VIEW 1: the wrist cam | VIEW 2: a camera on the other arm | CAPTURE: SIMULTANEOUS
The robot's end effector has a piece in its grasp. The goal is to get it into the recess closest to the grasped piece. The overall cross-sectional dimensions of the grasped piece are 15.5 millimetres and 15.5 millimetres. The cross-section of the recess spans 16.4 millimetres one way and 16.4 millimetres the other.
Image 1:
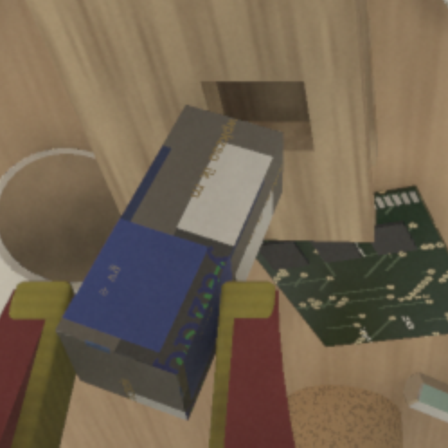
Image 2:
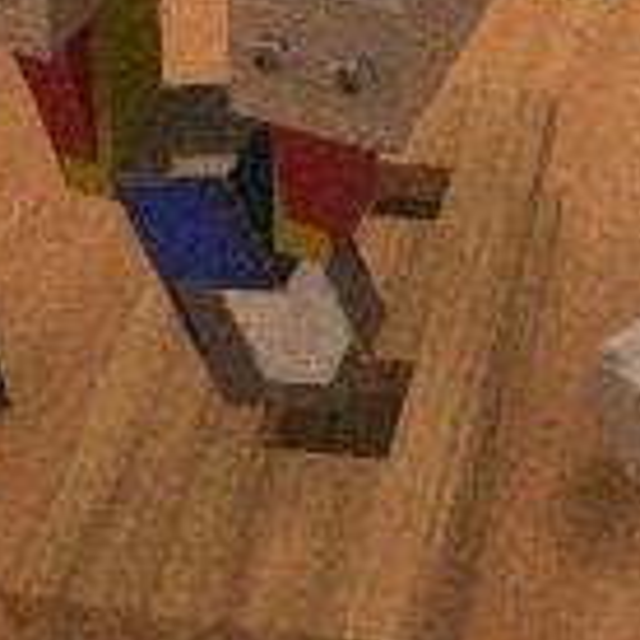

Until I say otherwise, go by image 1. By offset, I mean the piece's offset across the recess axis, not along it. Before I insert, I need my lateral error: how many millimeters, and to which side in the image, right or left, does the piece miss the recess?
2.6 mm, left
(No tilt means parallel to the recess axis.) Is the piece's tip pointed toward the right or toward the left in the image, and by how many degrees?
Toward the right, 12°
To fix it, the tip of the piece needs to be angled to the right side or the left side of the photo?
It needs to be angled to the left side.
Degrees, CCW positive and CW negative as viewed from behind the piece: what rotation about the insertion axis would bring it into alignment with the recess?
9°
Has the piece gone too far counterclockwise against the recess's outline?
No
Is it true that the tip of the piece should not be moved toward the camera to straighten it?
Yes
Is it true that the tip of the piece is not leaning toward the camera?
No
